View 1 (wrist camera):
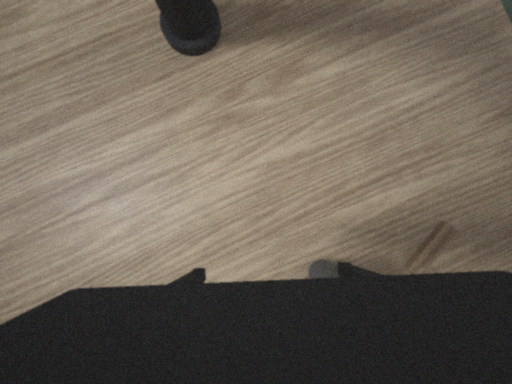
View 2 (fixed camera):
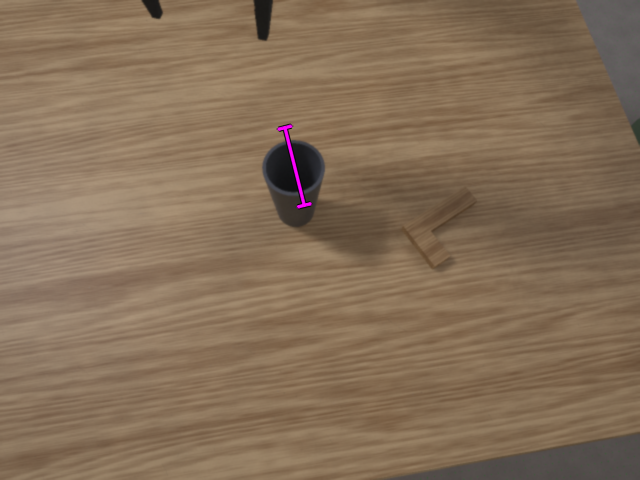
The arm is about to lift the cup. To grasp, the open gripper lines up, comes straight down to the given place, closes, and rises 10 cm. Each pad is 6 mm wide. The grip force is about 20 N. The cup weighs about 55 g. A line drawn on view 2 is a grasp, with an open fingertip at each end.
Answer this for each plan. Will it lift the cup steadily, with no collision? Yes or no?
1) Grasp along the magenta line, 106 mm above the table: No
